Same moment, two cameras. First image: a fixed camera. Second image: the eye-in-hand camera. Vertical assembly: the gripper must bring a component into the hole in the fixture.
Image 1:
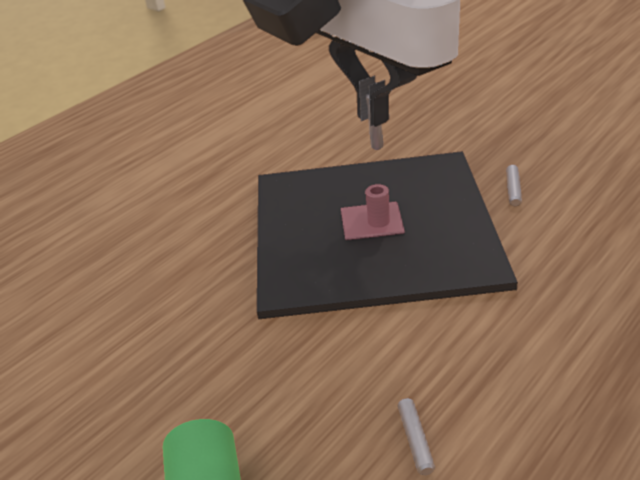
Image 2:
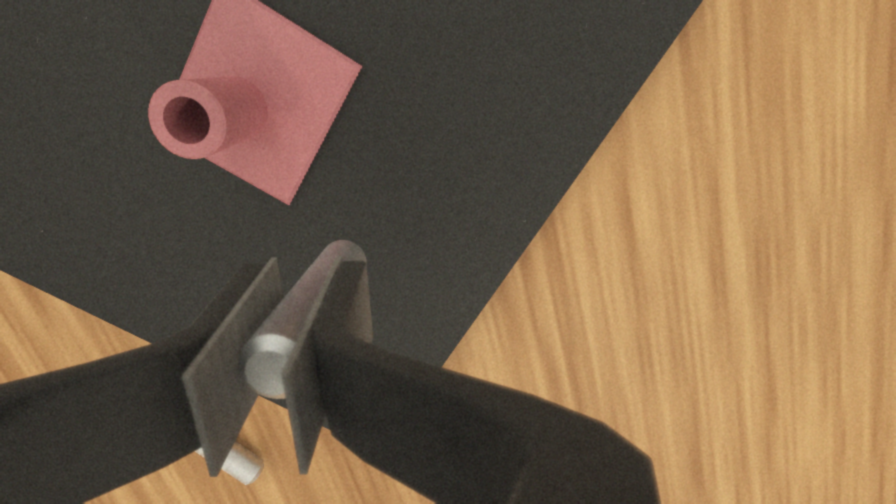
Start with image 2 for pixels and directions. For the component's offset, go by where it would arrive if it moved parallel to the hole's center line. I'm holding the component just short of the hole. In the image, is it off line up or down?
down
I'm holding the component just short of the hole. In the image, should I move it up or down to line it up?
up
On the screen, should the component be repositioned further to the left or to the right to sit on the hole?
It should be repositioned further to the left.
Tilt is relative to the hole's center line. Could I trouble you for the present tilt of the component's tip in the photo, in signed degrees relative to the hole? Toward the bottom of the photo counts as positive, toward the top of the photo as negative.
+3°
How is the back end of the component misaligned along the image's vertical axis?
Tilted up
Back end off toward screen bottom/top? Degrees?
Toward screen top, 3°
